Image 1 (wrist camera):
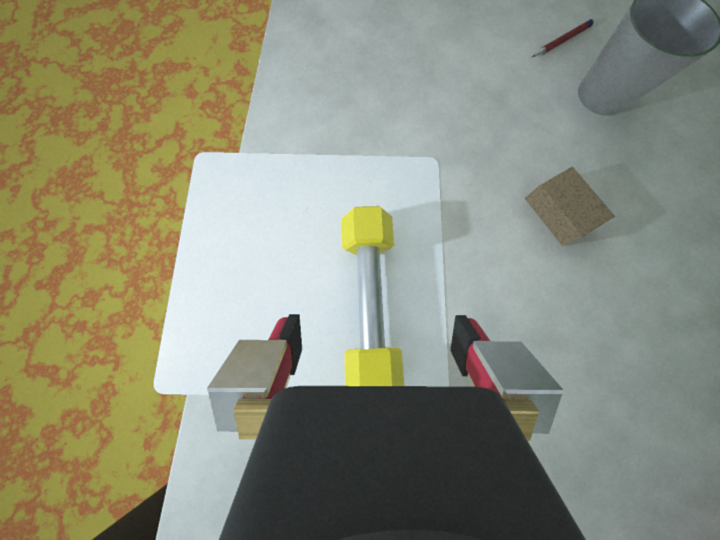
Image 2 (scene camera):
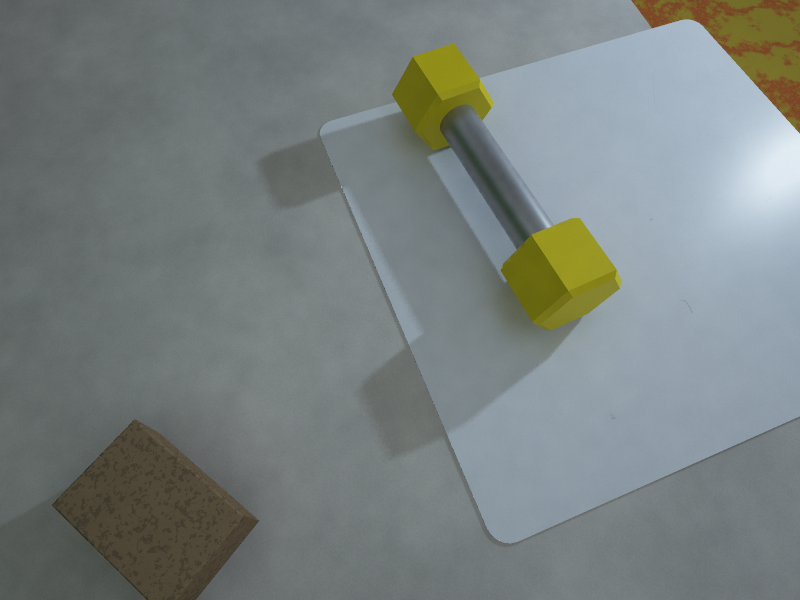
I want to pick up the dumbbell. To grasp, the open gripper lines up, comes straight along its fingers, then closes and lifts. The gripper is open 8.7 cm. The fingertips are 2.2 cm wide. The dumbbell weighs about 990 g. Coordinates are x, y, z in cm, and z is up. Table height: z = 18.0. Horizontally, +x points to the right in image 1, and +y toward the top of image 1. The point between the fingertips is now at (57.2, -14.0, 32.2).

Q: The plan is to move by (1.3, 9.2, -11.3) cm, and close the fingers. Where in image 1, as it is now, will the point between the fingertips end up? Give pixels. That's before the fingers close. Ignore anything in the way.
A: (382, 244)

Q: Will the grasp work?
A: No

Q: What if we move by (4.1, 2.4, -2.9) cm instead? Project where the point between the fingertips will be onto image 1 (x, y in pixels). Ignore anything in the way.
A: (433, 298)

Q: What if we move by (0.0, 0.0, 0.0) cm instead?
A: (377, 332)

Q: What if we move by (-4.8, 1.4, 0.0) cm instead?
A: (294, 307)

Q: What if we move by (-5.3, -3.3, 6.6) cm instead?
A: (228, 428)
